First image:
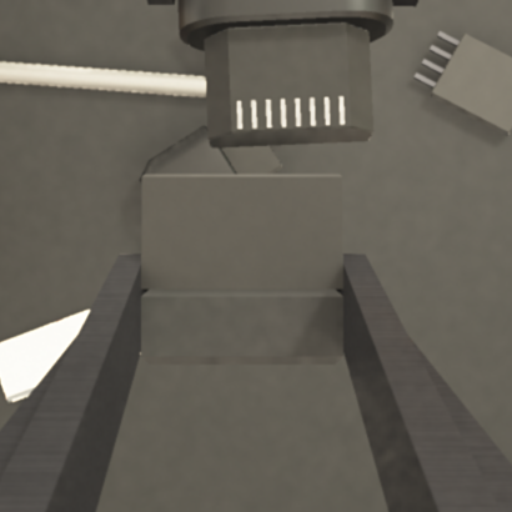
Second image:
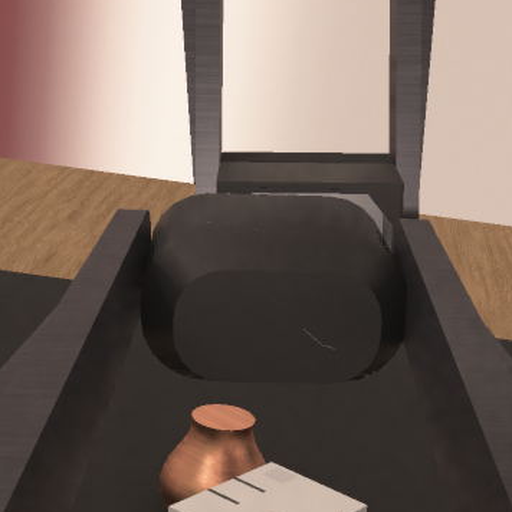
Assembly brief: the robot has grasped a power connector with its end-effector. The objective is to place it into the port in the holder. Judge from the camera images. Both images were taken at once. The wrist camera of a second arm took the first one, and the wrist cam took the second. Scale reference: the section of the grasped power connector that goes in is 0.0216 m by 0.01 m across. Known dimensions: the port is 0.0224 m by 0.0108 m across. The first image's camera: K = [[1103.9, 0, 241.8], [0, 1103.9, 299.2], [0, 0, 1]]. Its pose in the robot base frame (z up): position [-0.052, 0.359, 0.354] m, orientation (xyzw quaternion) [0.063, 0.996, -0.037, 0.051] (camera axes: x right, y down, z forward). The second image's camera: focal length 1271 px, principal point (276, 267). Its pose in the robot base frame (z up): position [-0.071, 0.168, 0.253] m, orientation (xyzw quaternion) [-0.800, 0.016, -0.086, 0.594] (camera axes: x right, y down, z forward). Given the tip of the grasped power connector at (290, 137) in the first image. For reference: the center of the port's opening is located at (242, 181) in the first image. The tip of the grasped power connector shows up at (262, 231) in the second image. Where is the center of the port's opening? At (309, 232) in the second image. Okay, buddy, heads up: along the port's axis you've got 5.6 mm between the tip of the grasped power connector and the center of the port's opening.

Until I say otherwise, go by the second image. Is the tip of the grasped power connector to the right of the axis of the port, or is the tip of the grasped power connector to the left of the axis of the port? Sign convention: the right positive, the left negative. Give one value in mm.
-6.3

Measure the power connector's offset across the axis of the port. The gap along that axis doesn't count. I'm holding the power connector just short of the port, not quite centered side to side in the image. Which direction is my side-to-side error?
Leftward.

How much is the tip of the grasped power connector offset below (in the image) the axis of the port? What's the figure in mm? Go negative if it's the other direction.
-1.5

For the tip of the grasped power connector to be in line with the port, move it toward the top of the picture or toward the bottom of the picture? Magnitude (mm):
down, 1.5 mm

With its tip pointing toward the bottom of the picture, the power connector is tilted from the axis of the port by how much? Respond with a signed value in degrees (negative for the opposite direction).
0.0

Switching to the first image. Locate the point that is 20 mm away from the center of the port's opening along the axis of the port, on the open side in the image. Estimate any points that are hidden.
(242, 32)

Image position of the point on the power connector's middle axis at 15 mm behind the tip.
(285, 25)

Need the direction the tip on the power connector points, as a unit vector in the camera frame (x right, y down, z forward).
[0.04, 1.00, -0.05]

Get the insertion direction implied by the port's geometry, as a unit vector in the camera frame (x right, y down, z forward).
[0.00, 1.00, -0.05]

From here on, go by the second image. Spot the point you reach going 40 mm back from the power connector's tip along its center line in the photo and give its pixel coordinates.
(277, 325)

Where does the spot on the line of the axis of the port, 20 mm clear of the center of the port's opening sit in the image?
(314, 271)

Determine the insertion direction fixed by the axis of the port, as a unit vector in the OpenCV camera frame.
[-0.01, -0.26, 0.96]

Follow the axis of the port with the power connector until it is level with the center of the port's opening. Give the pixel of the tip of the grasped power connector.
(262, 221)

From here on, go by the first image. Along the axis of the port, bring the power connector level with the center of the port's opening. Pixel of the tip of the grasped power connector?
(290, 180)
